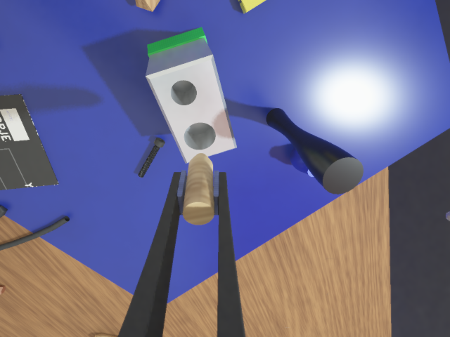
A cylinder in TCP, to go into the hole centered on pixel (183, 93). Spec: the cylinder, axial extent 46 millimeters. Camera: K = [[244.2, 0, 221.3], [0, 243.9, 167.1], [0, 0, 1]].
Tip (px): (201, 158)
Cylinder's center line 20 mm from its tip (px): (200, 178)
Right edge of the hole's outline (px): (196, 91)
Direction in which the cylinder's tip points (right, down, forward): [-0.05, -0.55, 0.83]
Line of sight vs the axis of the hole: 22°
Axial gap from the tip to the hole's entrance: 37.6 mm
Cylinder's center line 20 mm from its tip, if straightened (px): (205, 181)
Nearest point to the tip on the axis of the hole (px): (187, 121)
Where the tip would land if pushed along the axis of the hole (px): (195, 127)
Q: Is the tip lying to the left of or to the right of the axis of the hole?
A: Right
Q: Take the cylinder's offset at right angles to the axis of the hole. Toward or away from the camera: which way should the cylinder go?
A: Toward the camera
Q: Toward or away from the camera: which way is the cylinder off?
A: Away from the camera
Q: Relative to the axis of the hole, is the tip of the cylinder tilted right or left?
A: Right
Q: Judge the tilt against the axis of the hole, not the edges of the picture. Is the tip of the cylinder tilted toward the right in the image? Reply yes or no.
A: yes
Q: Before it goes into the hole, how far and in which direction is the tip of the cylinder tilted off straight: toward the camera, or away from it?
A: 6° away from the camera
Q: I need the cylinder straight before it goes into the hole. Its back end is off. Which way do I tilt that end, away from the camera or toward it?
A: Away from the camera.
